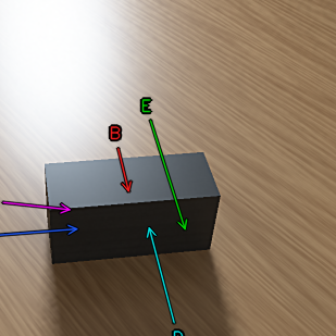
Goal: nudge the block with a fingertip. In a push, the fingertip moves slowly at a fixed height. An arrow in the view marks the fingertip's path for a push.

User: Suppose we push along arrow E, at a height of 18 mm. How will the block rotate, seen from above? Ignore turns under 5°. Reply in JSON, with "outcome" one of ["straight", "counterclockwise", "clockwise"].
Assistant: {"outcome": "clockwise"}
